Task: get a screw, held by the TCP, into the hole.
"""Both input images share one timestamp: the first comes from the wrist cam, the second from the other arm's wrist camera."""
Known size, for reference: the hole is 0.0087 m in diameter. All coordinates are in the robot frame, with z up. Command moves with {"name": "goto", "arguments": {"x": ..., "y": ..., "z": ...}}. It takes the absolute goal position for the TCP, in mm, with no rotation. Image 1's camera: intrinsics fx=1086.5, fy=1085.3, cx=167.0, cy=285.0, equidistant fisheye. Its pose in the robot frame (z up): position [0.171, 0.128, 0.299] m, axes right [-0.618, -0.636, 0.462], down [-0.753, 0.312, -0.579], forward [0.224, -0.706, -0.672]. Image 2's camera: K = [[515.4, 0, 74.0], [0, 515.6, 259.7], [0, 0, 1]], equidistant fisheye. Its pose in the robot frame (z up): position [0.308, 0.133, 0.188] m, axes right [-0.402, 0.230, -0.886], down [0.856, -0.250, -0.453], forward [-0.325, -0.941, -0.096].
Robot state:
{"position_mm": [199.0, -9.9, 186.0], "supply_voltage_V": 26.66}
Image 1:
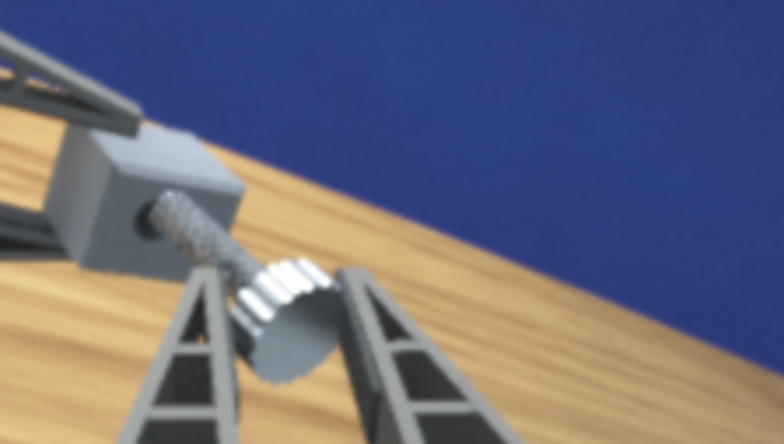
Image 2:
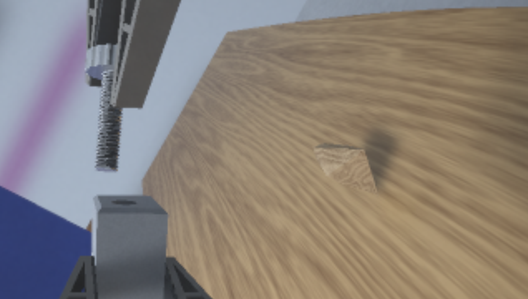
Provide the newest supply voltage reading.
26.66 V
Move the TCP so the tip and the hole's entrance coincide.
{"name": "goto", "arguments": {"x": 202.7, "y": -17.0, "z": 175.3}}
